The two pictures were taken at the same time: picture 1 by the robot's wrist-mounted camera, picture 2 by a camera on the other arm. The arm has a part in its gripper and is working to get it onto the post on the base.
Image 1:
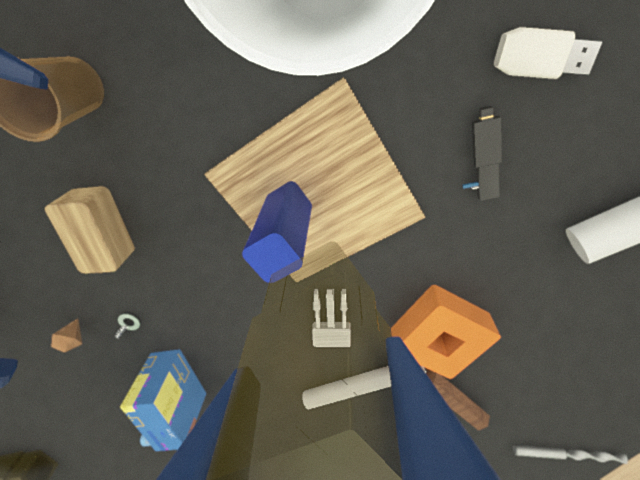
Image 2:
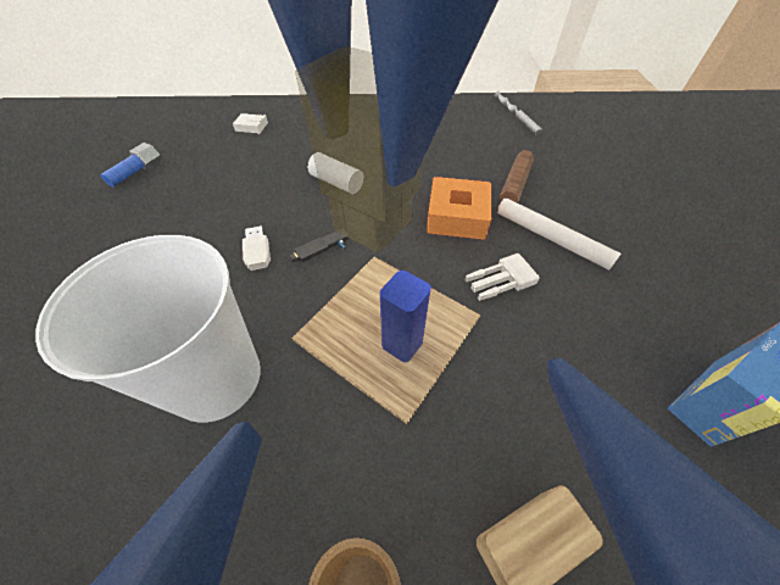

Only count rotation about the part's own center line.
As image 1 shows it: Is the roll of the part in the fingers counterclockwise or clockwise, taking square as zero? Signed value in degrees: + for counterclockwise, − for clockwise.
15.1
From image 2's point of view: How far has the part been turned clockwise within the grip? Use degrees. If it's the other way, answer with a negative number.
-15.1
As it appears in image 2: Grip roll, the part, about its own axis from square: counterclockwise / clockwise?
Counterclockwise
